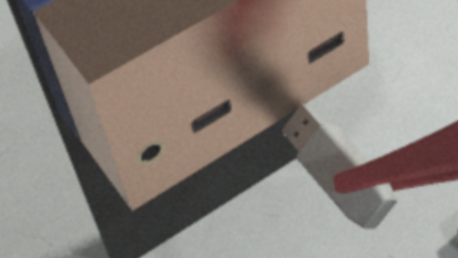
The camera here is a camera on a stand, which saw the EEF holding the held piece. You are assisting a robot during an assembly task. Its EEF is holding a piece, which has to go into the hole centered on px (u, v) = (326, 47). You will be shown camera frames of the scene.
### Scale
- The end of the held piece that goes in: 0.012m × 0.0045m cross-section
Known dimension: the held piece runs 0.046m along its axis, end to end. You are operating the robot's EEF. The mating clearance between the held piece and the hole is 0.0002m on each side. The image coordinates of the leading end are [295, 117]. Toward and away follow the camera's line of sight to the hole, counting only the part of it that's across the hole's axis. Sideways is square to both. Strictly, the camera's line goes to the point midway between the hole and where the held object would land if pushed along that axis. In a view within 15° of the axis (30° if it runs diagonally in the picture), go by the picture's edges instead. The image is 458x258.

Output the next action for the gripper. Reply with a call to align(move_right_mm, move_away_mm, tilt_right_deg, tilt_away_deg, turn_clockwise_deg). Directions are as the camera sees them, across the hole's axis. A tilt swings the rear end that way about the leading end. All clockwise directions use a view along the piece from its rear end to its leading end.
align(22.8, -17.5, 0, 0, 40)
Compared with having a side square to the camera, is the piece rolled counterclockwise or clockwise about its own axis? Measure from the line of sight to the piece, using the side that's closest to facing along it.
counterclockwise
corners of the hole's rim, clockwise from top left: [309, 52], [341, 33], [341, 42], [310, 61]
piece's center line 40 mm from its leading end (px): [368, 200]
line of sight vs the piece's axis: 59.7 degrees
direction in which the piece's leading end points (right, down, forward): [-0.59, -0.61, 0.53]
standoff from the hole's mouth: 1.1 mm
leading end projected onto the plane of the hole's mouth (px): [293, 115]
